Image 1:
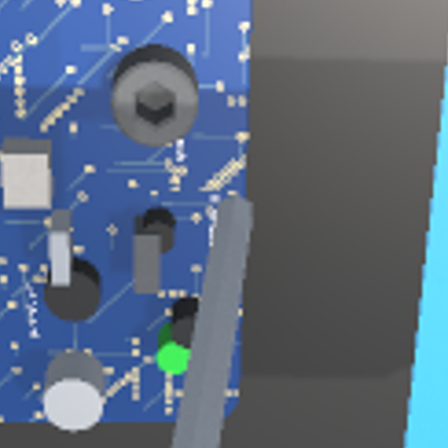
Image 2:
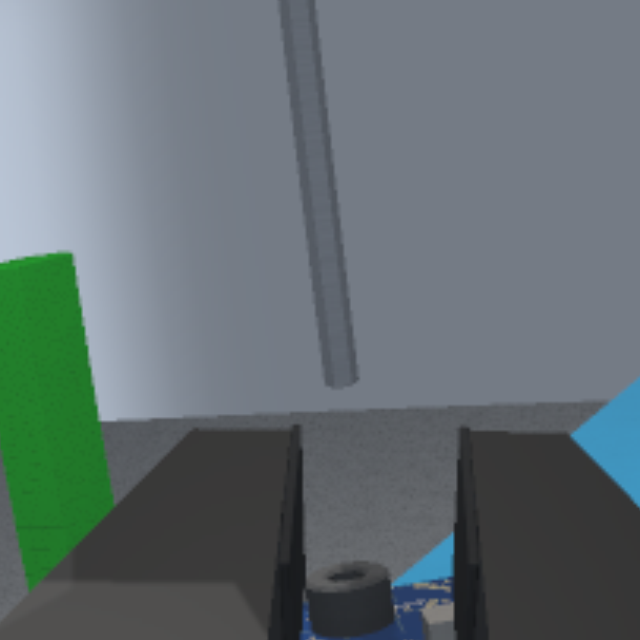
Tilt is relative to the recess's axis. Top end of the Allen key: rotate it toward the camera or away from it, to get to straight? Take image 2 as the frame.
Away

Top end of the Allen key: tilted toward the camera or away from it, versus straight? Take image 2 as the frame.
Toward

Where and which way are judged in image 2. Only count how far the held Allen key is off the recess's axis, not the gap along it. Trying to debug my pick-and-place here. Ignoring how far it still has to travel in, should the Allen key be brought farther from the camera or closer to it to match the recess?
Closer

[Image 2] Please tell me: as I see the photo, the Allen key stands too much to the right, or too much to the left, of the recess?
Too much to the right
